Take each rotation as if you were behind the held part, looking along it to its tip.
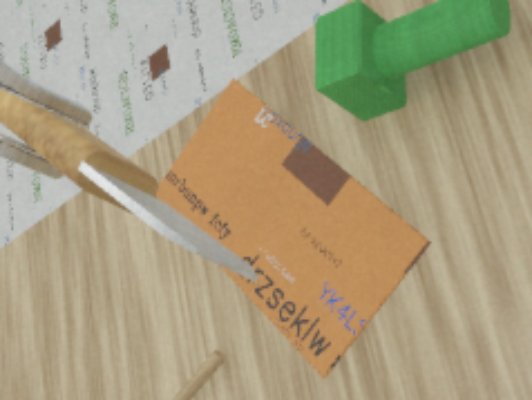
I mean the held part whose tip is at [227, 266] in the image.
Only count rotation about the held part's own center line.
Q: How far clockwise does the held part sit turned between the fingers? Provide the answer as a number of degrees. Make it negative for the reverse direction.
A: -3
